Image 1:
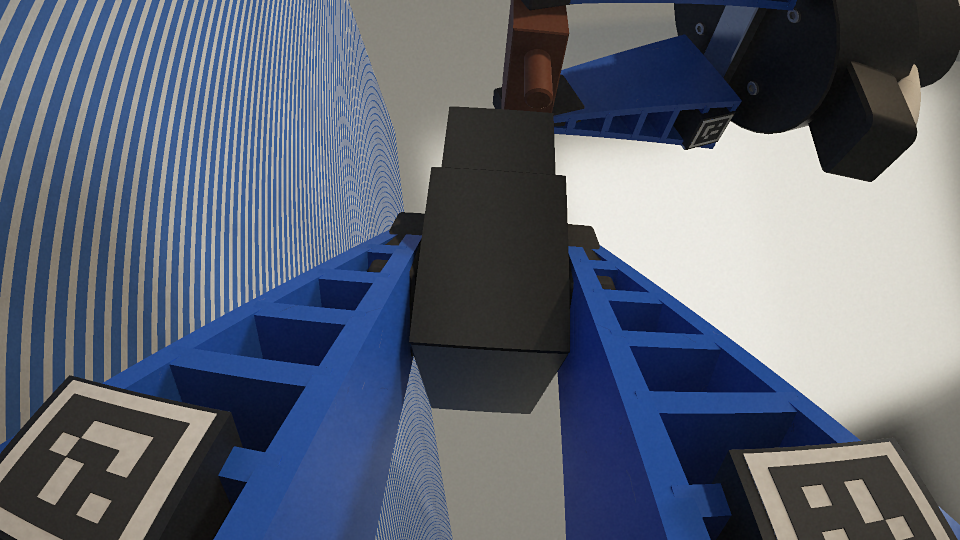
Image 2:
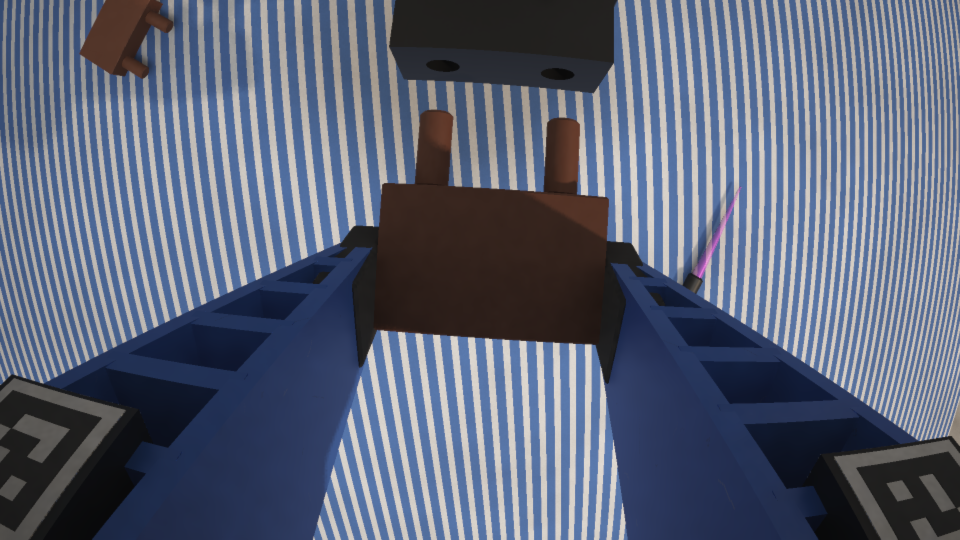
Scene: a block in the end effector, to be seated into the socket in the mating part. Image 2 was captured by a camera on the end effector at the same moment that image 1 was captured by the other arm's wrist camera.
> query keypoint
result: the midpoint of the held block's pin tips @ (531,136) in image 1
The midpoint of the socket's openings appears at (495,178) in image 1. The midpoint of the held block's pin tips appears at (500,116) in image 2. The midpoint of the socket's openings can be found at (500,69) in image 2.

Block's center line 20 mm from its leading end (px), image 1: (530,79)
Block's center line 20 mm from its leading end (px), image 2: (493,221)
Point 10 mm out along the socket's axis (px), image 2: (497,114)
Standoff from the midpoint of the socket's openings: 12.7 mm
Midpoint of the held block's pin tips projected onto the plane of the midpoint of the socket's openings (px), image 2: (504,55)
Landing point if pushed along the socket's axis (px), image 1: (531,178)
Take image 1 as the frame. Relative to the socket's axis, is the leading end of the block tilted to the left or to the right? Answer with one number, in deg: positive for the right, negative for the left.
0
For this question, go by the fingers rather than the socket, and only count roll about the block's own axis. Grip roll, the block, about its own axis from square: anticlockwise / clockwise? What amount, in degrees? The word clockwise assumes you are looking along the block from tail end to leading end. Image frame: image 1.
0°
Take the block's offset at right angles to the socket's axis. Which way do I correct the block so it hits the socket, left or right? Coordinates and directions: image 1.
left
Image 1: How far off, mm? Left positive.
-8.0 mm
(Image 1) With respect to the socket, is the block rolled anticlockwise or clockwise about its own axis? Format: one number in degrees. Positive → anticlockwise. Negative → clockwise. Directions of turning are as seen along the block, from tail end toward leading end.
1
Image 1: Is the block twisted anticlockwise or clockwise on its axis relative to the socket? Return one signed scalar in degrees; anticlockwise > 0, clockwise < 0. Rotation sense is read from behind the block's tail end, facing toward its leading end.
1
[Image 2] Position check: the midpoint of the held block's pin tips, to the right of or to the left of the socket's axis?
Right
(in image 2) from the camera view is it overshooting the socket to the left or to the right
to the right
